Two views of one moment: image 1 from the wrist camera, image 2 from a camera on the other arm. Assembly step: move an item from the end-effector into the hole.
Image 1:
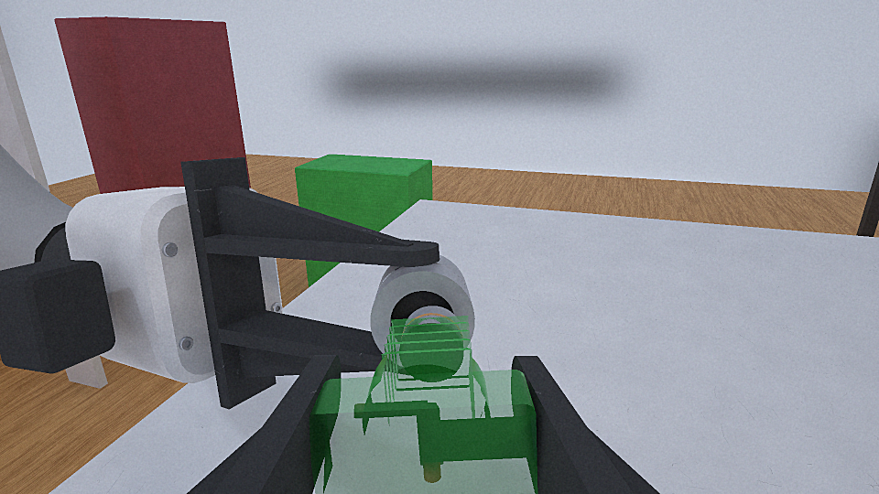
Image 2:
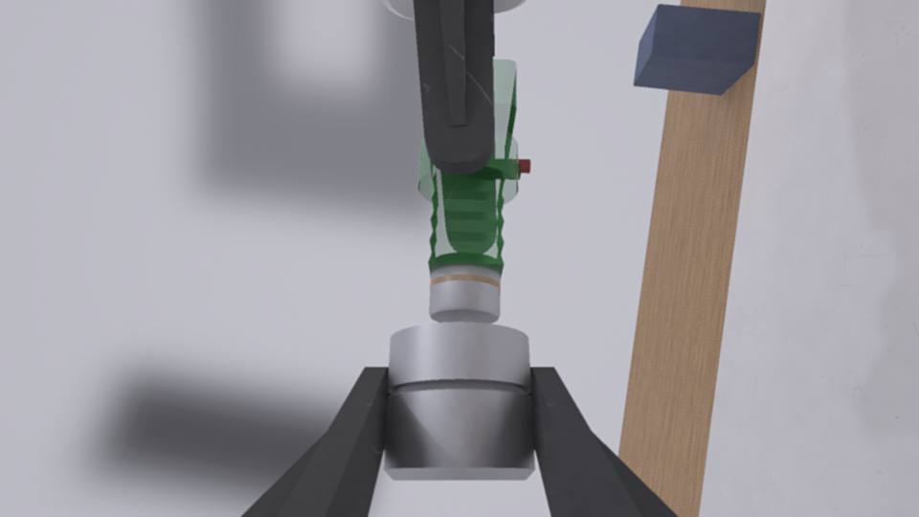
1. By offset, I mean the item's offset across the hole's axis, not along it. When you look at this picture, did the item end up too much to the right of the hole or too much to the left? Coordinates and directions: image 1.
right
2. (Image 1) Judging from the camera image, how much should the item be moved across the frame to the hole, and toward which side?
2.6 mm toward the left
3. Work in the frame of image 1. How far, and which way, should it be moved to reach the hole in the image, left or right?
2.6 mm left
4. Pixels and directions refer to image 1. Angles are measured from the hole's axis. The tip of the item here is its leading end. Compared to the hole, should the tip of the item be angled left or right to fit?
Left.
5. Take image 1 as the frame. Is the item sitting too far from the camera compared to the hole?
Yes
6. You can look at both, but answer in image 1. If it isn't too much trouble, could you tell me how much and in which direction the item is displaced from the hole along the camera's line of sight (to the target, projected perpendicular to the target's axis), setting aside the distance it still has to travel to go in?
0.9 mm away from the camera
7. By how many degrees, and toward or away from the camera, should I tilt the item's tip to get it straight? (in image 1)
2 degrees, away from the camera.
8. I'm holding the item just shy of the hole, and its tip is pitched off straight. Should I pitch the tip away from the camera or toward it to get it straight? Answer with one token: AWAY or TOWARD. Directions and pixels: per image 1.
AWAY
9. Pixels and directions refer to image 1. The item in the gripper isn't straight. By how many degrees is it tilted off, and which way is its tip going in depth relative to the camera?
2°, tip toward the camera
